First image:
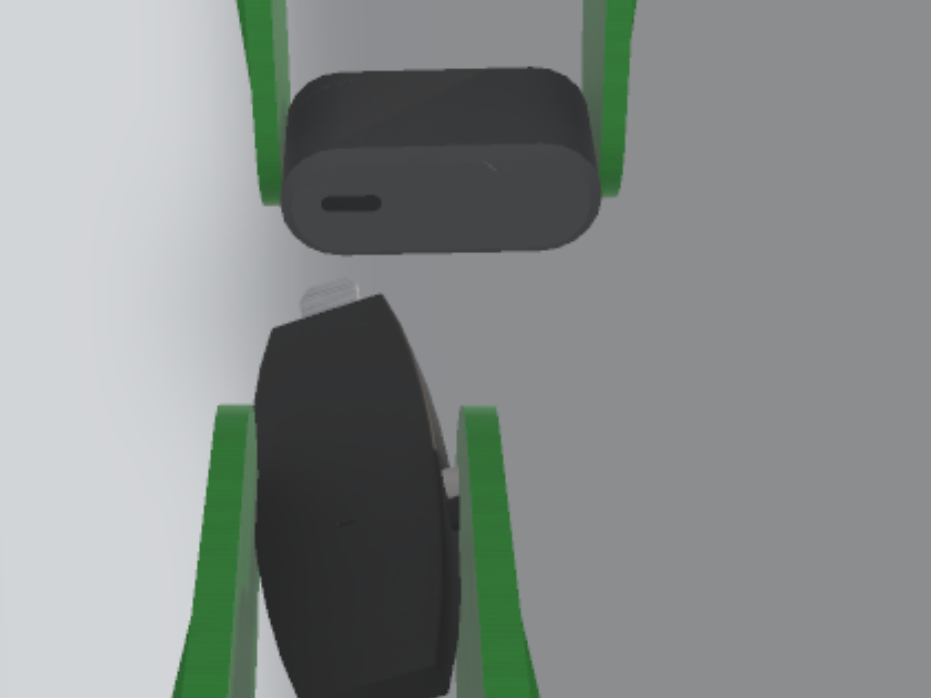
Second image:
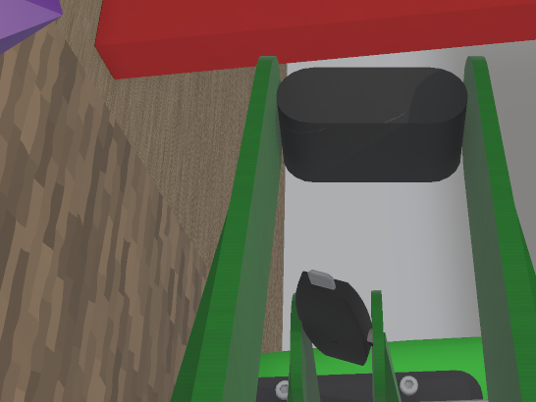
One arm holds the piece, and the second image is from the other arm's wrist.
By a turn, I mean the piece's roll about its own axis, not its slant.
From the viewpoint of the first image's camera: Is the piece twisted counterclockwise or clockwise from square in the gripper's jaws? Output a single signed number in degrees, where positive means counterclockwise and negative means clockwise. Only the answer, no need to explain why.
19.3
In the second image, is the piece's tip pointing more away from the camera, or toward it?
toward
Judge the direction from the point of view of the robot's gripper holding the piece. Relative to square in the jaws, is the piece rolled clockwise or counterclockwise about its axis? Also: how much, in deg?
counterclockwise, 19.3 degrees
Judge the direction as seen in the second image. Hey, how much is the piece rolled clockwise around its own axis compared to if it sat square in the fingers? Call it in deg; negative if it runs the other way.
19.3
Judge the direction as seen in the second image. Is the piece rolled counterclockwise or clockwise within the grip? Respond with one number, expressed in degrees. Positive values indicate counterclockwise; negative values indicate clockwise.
-19.3
